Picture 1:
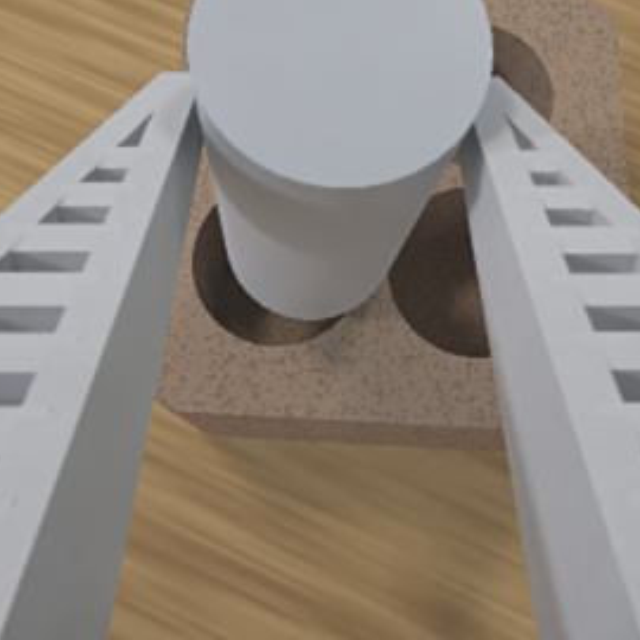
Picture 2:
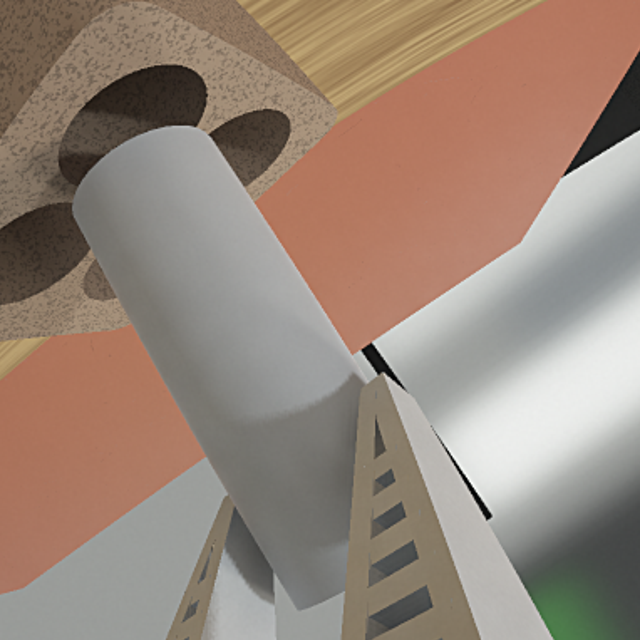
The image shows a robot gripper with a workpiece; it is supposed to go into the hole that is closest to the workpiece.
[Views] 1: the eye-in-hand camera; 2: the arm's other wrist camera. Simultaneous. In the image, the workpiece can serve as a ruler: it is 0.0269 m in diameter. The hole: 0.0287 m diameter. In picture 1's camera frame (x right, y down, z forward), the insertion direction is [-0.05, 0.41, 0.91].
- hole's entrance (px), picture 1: [279, 257]
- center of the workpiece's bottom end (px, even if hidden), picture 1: [311, 235]
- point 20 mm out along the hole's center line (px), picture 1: [273, 224]
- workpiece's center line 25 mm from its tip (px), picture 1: [318, 192]
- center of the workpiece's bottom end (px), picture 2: [142, 177]
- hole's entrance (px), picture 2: [134, 129]
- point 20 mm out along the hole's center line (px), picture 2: [194, 211]
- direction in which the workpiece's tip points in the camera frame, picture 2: [-0.51, -0.85, 0.08]
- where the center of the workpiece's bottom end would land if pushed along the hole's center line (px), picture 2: [125, 153]
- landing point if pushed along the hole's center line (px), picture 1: [311, 245]
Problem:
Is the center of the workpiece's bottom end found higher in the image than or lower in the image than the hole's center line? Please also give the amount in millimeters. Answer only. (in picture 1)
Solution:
2.2 mm higher
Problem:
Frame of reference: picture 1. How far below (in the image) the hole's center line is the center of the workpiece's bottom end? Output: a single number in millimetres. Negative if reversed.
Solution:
-2.2
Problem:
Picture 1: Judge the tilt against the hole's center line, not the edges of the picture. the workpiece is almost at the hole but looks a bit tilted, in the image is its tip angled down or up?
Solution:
its tip is angled up.
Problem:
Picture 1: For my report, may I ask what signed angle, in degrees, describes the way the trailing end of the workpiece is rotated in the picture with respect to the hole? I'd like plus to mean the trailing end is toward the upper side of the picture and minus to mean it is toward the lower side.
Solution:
-1.8°
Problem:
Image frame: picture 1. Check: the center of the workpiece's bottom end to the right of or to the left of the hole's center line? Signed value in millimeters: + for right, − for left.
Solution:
5.3
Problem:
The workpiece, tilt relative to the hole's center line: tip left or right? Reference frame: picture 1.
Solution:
left
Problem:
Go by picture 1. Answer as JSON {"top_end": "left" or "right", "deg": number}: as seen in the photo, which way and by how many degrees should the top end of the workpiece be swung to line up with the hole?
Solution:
{"top_end": "left", "deg": 3.0}
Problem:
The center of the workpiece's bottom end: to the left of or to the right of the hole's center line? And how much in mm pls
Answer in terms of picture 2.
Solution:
3.7 mm left
